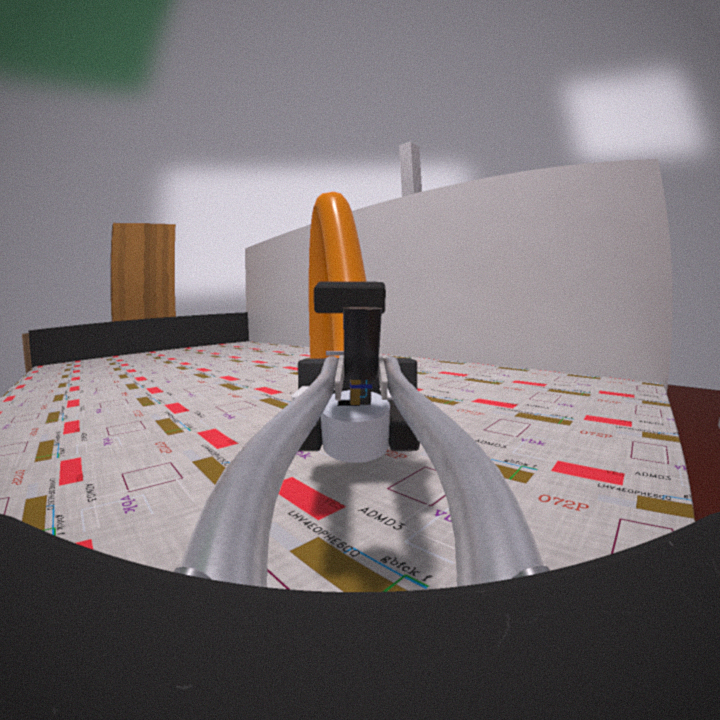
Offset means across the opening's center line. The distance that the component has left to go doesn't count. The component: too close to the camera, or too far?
Too close
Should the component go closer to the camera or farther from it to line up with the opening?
Farther
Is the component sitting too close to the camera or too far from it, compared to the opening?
Too close
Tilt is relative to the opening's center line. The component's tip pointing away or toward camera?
toward
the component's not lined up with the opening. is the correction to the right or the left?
to the left
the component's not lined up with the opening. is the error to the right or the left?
to the right
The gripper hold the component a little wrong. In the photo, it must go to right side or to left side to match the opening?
Left side
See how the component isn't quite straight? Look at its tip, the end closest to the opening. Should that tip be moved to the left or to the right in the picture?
Right
